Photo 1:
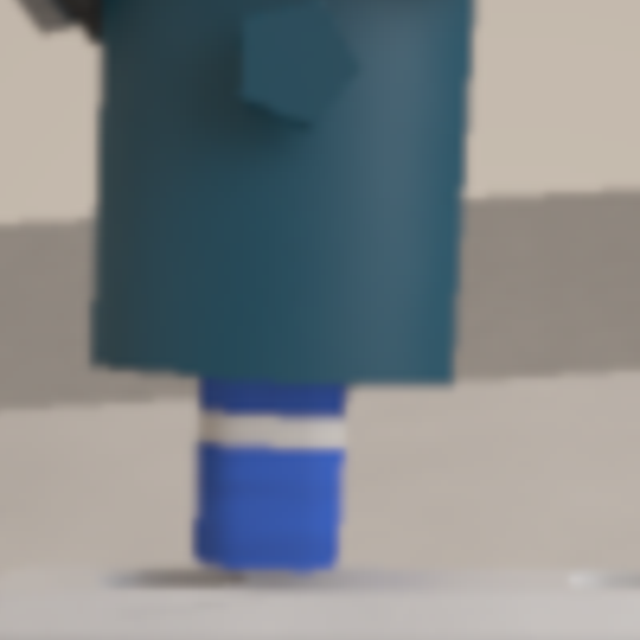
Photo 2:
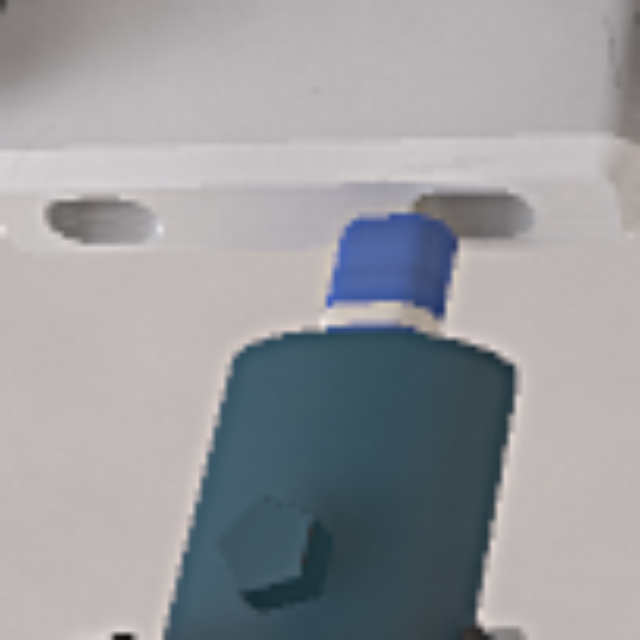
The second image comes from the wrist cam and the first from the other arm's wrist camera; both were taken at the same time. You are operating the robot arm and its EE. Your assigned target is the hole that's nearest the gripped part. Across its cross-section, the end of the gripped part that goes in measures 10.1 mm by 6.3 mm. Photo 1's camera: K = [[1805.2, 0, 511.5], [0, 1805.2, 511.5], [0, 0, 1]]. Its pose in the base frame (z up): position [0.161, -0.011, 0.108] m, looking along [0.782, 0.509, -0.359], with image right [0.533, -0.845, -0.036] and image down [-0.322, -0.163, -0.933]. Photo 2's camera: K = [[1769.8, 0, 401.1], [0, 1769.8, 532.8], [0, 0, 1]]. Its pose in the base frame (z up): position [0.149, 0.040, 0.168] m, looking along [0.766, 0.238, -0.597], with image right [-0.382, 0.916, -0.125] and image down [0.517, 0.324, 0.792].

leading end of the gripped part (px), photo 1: (265,562)
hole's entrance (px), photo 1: (172,579)
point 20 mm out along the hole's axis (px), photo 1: (164,286)
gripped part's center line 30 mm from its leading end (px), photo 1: (286,123)
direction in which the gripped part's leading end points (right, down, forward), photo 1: [-0.06, 0.99, 0.13]
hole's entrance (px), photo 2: (472,215)
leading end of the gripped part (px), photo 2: (400,235)
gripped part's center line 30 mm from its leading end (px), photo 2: (330,565)
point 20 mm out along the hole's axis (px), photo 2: (445,431)
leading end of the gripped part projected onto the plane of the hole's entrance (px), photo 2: (401,226)
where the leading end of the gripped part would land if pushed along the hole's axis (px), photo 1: (265,576)
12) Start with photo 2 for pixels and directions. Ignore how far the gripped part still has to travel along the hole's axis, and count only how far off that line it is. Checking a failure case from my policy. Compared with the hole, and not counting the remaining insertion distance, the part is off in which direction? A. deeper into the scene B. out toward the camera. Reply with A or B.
A
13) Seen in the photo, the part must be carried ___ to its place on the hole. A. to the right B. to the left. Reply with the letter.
A
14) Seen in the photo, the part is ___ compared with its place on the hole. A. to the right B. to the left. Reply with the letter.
B
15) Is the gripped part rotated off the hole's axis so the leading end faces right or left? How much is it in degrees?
right, 3 degrees
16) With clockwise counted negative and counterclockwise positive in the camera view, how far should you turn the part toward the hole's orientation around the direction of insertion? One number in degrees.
-9°
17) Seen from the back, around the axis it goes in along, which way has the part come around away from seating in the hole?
Counterclockwise
